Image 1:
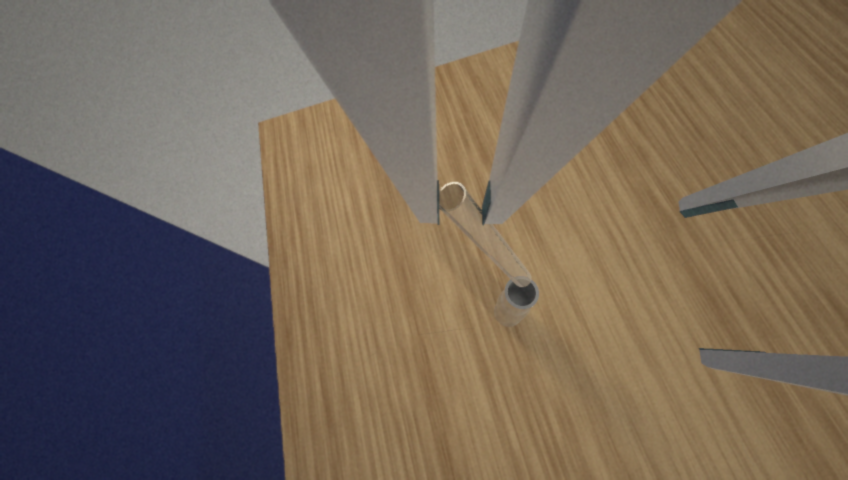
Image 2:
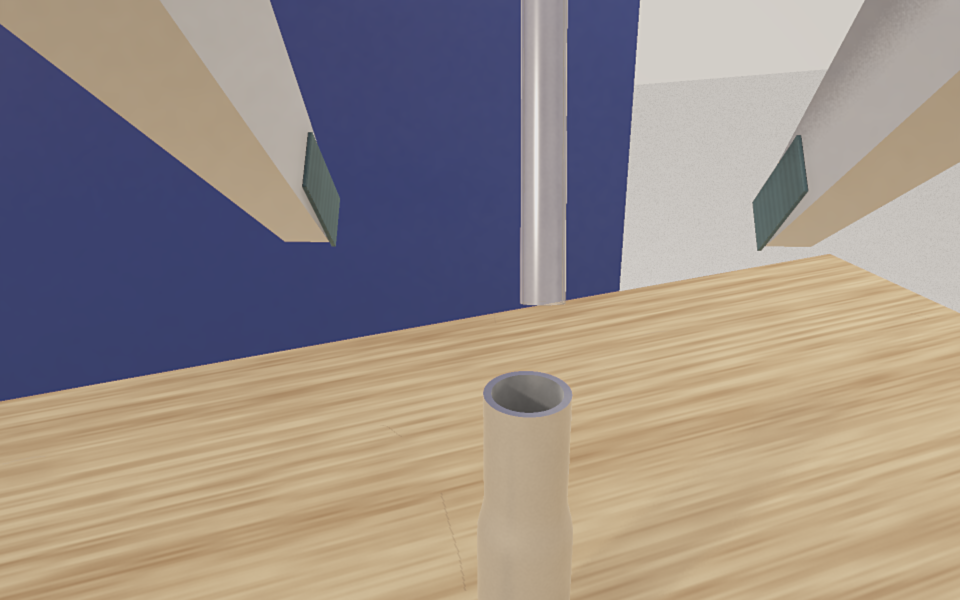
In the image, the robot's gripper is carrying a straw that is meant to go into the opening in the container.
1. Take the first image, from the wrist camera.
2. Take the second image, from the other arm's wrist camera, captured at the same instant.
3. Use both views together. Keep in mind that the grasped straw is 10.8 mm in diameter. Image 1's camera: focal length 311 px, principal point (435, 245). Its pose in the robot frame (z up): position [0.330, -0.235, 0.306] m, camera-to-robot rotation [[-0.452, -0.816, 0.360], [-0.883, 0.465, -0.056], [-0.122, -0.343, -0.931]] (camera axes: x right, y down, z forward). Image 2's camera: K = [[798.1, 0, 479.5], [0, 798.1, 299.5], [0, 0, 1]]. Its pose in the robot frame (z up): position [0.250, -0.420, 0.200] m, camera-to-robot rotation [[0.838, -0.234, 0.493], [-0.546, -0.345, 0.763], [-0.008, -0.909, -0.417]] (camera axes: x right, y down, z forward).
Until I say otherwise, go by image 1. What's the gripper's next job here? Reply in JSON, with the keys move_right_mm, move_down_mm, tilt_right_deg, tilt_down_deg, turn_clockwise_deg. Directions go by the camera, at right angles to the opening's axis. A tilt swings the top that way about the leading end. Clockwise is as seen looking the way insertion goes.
{"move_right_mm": 2.4, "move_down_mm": 3.8, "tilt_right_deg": 20, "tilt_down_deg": 2, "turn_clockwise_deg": 0}
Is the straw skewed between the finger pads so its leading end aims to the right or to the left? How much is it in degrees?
26 degrees right
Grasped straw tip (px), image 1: (522, 278)
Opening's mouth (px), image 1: (521, 292)
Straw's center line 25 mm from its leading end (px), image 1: (511, 266)
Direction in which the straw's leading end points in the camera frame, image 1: [0.46, 0.35, 0.82]
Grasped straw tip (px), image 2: (543, 303)
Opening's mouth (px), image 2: (527, 393)
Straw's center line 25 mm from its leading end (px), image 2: (543, 198)
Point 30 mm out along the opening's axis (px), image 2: (529, 282)
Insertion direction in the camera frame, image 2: [0.01, 0.91, 0.42]
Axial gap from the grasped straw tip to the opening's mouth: 23.3 mm
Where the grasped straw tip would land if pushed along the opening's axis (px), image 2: (540, 387)
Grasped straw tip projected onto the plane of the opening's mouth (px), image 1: (517, 286)
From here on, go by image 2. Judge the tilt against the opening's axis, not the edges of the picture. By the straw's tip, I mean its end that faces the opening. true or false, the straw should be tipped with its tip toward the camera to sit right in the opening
false
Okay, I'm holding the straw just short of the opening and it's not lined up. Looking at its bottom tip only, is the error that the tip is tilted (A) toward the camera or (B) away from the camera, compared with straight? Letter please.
A
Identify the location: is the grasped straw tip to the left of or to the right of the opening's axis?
Right
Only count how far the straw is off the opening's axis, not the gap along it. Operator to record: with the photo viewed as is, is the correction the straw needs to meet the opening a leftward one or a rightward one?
Leftward
